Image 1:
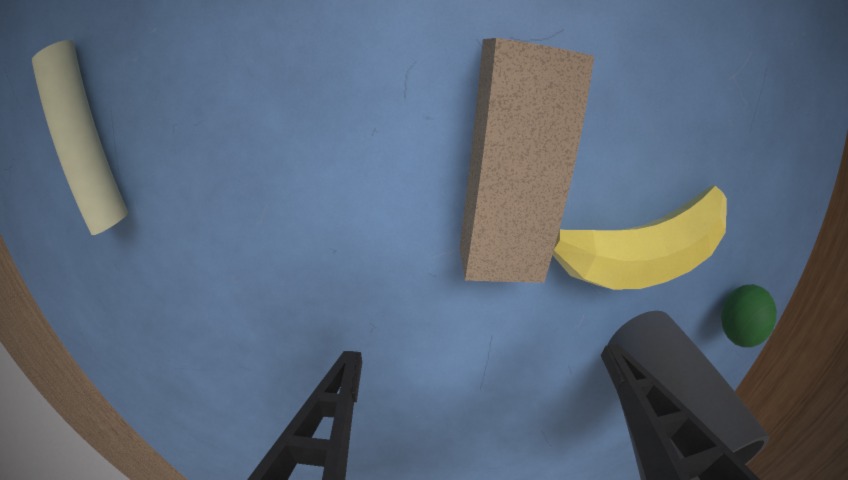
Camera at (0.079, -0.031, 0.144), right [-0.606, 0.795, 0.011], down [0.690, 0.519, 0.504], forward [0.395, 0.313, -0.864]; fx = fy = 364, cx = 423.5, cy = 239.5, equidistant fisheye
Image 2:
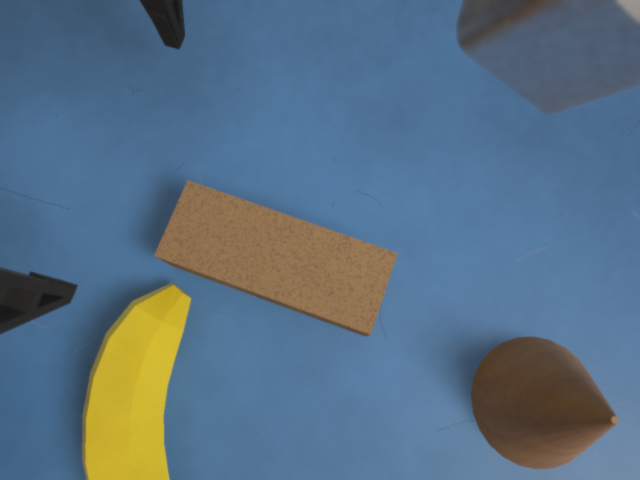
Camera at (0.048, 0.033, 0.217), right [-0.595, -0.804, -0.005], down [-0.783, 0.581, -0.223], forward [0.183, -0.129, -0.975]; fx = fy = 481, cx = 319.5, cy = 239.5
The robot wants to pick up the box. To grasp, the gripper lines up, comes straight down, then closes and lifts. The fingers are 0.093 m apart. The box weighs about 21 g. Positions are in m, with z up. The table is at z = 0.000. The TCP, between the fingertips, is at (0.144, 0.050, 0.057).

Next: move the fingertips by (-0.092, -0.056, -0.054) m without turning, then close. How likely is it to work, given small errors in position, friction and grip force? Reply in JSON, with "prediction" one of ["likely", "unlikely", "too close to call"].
{"prediction": "too close to call"}

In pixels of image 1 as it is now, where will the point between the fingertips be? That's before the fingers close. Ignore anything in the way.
(517, 35)

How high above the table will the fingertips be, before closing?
0.004 m

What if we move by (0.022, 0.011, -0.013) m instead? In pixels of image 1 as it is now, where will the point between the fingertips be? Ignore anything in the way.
(468, 370)

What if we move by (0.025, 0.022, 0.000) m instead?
(485, 406)
